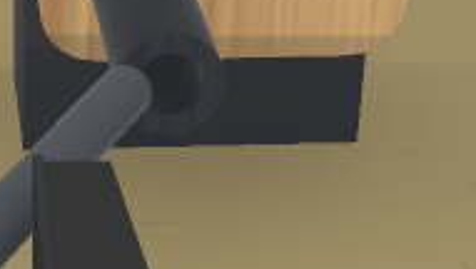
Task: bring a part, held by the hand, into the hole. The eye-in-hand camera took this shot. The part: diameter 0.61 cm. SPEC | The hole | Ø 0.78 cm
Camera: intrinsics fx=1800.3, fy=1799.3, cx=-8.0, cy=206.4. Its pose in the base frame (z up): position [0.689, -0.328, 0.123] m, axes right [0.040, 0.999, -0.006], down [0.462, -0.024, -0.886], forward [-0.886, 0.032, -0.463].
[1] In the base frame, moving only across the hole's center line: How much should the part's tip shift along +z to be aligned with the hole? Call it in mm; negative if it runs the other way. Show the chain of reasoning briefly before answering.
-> Move right ≈ 4.7 mm, along [0.00, 0.96, 0.29]
Move farther from the camera ≈ 2.5 mm, along [0.00, 0.29, -0.96]
z: 4.7 × 0.29 + 2.5 × -0.96 = -1.0 mm
Final answer: -1.0
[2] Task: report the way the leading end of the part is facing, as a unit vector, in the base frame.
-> [-0.89, 0.46, 0.01]
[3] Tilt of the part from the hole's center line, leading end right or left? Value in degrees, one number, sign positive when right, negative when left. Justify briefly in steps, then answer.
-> Leading end at [128, 87]
30 mm back along its center line: [22, 200]
If it were straight, that would be at [161, 209]
The difference has a component of 131.2 px left
At about 9.96 px/mm, that's 131.2 / 9.96 = 13.2 mm
Its rear end leans asin(13.2 / 30) = 26° that way, so its leading end points right
Final answer: 26
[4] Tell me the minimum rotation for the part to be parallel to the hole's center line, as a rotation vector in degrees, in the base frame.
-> [0, -1, 27]
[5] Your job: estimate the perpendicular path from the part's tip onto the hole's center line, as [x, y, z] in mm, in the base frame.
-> [0.0, 5.2, -1.1]
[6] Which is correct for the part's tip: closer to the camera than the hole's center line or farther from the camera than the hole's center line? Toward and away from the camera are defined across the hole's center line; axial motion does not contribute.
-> closer
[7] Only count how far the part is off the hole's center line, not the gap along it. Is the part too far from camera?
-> No
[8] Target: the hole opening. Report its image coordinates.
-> [170, 84]
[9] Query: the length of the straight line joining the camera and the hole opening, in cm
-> 21.1 cm
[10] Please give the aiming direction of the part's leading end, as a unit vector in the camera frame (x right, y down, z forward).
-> [0.42, -0.43, 0.80]
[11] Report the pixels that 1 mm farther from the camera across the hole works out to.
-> 7.8
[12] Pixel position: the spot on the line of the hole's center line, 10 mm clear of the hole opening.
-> [181, 120]
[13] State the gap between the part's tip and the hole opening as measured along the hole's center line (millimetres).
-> 3.2 mm
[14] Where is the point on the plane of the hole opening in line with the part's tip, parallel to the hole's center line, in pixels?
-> [125, 76]
